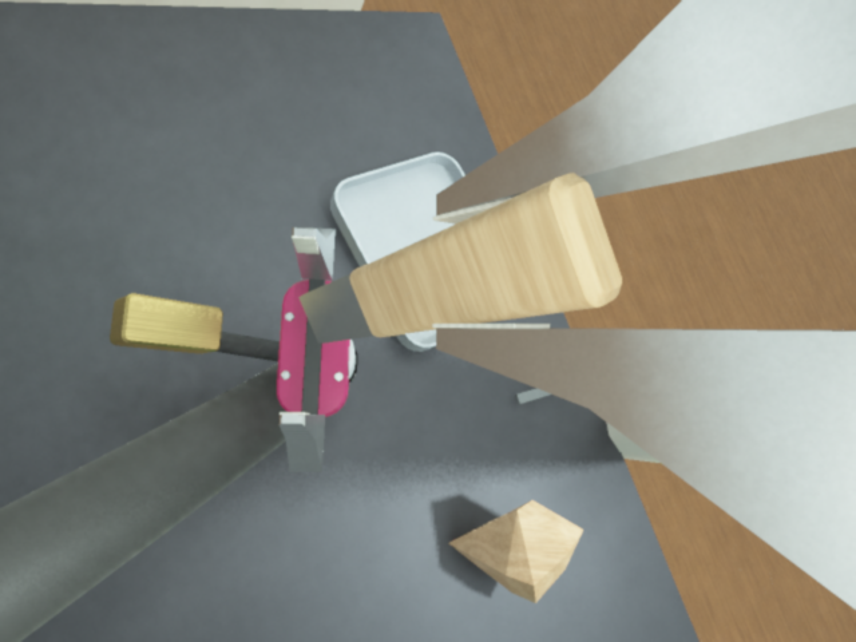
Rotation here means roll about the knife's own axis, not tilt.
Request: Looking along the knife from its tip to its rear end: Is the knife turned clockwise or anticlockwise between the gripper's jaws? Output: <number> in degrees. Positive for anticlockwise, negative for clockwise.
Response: -22.4
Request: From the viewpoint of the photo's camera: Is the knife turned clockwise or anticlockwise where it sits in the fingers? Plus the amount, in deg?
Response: Anticlockwise, 22.4°
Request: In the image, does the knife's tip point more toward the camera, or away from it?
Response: Away
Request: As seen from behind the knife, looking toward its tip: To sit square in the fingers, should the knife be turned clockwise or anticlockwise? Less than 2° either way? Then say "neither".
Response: Clockwise
